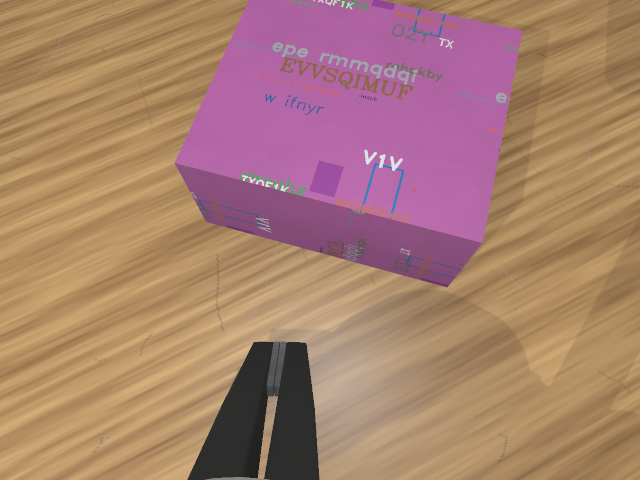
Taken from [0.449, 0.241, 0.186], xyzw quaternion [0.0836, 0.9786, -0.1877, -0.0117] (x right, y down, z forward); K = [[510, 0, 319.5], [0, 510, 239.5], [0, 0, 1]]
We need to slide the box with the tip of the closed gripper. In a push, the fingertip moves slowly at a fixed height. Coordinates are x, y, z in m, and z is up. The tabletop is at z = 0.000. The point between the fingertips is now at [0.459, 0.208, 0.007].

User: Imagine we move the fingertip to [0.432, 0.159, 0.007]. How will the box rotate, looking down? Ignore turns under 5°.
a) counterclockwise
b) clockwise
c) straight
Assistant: c

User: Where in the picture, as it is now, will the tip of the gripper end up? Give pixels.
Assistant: [332, 208]

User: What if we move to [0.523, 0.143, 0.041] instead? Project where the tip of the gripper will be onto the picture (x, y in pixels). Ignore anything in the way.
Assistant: [50, 163]

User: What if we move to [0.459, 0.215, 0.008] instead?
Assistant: [282, 365]
